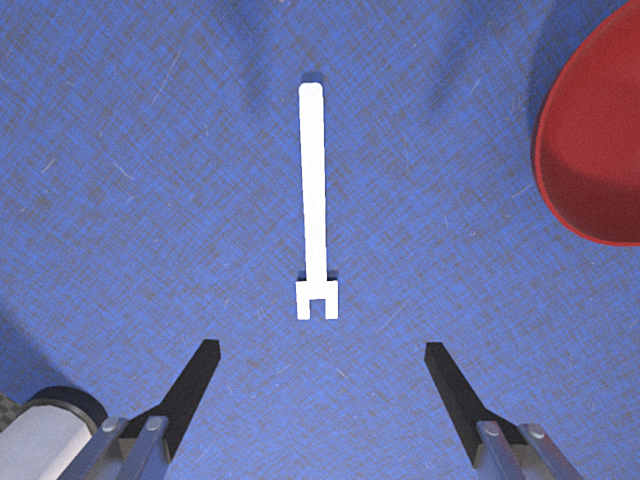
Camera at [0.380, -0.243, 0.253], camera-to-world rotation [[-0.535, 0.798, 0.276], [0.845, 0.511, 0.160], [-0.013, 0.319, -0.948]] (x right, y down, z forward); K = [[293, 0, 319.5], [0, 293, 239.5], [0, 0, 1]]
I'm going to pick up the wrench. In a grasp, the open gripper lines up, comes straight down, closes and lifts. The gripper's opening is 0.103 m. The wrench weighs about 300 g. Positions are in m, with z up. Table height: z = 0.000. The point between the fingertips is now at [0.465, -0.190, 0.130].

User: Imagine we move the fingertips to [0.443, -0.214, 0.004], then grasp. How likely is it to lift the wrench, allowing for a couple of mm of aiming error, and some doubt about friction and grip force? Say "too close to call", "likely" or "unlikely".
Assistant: likely

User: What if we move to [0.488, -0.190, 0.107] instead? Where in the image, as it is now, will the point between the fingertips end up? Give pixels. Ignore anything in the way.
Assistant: [301, 350]

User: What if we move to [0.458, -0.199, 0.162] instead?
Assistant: [311, 382]

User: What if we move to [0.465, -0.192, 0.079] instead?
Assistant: [319, 296]

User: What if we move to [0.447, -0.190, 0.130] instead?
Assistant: [341, 325]
